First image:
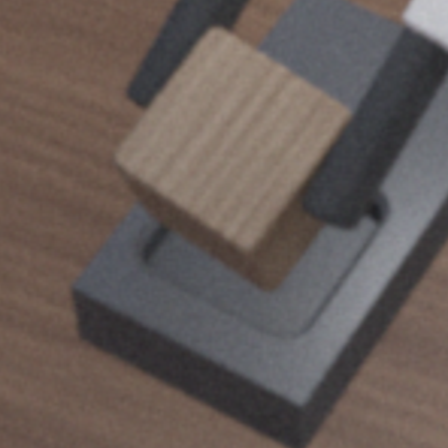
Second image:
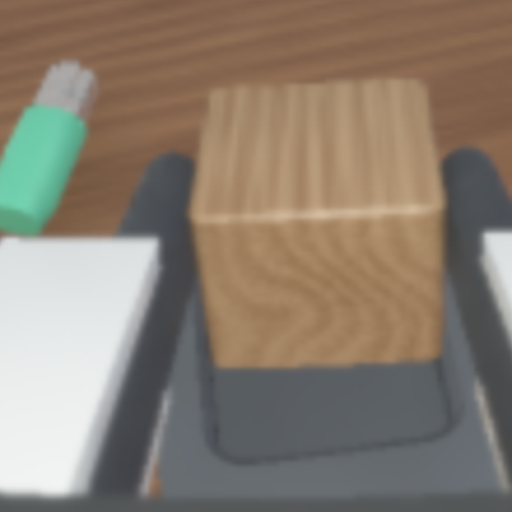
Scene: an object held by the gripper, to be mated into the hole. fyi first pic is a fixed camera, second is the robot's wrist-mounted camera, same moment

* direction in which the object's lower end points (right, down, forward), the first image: [0.15, 0.27, 0.95]
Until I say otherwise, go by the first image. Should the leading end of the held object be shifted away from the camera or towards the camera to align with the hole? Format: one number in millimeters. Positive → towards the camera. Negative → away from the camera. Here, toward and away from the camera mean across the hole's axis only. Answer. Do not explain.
0
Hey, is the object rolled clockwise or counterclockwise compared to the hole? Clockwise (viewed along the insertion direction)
clockwise
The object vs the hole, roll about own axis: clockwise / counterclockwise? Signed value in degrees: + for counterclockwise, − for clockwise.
-7
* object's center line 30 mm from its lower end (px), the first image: (230, 138)
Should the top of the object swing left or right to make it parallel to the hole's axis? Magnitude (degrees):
right, 9°
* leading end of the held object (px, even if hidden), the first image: (255, 187)
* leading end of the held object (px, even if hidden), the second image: (326, 292)
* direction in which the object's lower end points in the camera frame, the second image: [0.06, 0.88, 0.48]
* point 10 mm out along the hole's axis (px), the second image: (321, 312)
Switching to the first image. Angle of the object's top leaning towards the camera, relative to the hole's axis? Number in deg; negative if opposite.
15
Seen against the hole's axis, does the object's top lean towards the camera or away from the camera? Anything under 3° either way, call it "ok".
towards
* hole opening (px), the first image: (261, 228)
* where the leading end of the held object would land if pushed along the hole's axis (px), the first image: (256, 227)
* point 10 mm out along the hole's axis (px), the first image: (261, 203)
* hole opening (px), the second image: (322, 339)
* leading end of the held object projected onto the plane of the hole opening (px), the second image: (327, 336)
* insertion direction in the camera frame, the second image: [0.02, 0.70, 0.72]
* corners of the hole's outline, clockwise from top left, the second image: (199, 257), (414, 231), (458, 426), (217, 458)
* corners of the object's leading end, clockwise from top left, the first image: (240, 83), (367, 165), (271, 293), (144, 208)
